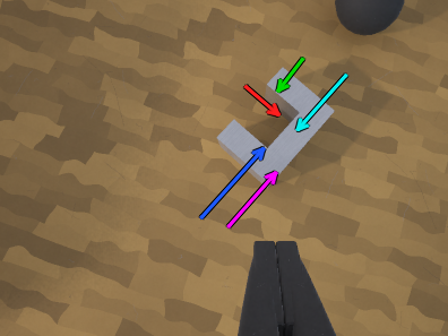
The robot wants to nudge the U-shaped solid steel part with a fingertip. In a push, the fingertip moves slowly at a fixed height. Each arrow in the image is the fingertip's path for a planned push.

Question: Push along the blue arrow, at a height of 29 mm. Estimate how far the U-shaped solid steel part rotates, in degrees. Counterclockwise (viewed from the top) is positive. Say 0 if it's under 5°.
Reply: 0
